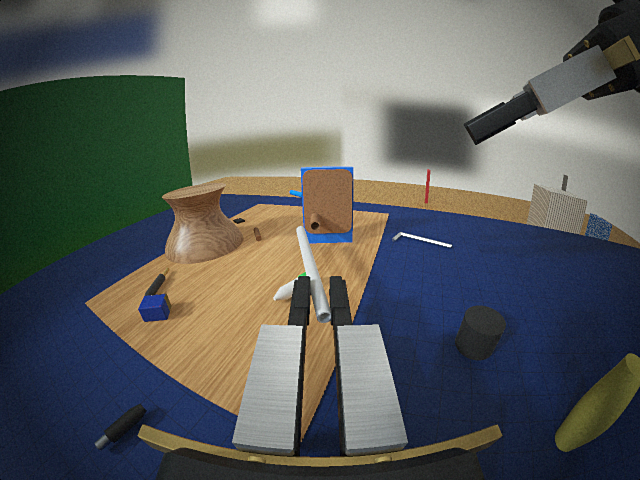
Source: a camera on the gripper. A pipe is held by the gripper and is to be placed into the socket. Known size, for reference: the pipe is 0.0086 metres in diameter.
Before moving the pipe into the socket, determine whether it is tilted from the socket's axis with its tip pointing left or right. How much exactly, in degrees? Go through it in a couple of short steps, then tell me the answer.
Tip at [300, 230]
50 mm back along its center line: [306, 250]
If it were straight, that would be at [296, 251]
The difference has a component of 9.7 px right
At about 1.21 px/mm, that's 9.7 / 1.21 = 8.0 mm
Its back end leans asin(8.0 / 50) = 9° that way, so its tip points left
=> left, 9°
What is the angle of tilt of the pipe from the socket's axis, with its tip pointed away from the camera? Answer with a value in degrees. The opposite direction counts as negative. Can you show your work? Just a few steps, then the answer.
If it were straight, the pipe would be seen about 22° from end-on
It's seen about 21° from end-on
Its back end leans 22 - 21 = 1° toward the camera, so its tip points away from the camera
=> +1
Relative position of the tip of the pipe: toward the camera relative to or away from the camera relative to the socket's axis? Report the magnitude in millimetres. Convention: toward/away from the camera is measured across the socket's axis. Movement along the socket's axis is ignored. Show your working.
Tip at [300, 230], socket at [315, 226]
Gap along the axis ≈ 9.9 mm
Pushed straight in, it lands at [301, 226]
Its miss has a component of 2.4 px away from the camera
Scale that way ≈ 0.89 px/mm
Offset = 2.4 / 0.89 = 2.7 mm
=> away, 2.7 mm
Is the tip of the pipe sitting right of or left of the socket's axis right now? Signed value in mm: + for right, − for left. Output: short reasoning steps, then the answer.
Tip at [300, 230], socket at [315, 226]
Gap along the axis ≈ 9.9 mm
Pushed straight in, it lands at [301, 226]
Its miss has a component of 13.7 px left
Scale that way ≈ 0.95 px/mm
Offset = 13.7 / 0.95 = 14.4 mm
=> -14.4
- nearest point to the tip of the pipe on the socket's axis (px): [315, 229]
